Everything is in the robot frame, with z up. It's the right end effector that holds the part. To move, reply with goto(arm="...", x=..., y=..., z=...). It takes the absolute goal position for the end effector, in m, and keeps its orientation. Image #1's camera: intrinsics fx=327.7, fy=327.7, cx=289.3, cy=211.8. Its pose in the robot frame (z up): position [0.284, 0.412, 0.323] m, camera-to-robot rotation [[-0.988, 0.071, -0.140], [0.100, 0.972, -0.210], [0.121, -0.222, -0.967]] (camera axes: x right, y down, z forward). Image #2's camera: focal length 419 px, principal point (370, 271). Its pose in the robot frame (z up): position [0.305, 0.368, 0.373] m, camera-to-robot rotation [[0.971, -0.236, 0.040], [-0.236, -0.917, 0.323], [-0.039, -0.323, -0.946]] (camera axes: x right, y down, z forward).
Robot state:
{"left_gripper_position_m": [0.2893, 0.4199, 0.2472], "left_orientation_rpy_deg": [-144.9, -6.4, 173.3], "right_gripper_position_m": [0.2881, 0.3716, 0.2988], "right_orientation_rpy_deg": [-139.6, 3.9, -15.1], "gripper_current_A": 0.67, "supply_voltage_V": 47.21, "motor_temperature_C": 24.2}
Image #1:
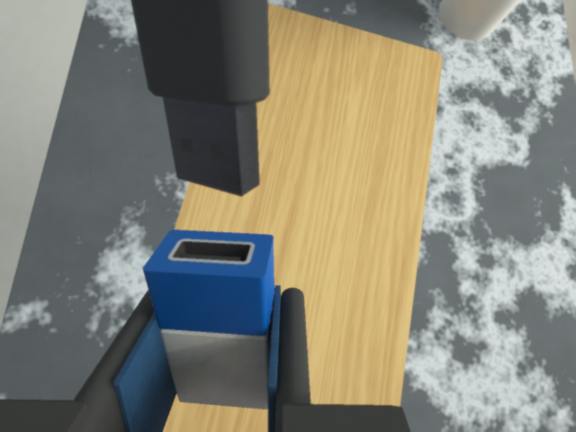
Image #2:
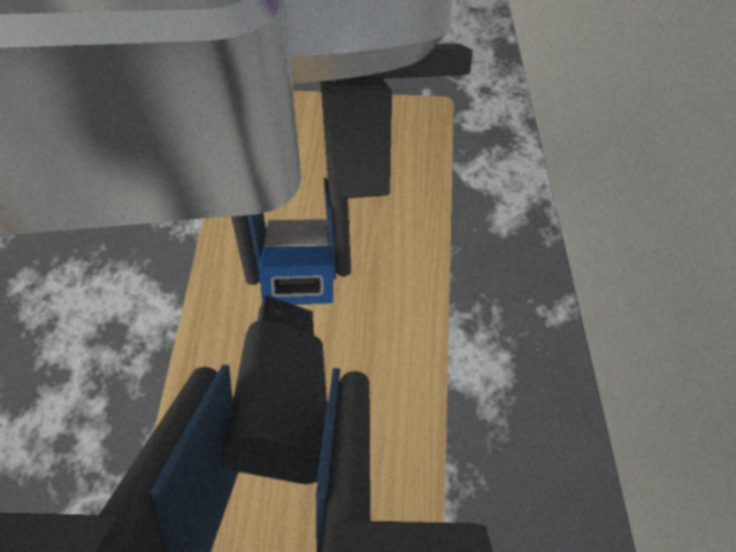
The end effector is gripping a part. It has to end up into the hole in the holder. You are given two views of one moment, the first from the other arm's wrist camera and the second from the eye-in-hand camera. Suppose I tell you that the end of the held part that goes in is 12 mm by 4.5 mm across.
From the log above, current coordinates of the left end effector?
[0.2893, 0.4199, 0.2472]
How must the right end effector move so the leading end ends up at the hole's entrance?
goto(arm="right", x=0.2903, y=0.3803, z=0.2887)
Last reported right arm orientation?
[-139.6, 3.9, -15.1]
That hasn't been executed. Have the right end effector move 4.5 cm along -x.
goto(arm="right", x=0.2431, y=0.3716, z=0.2988)
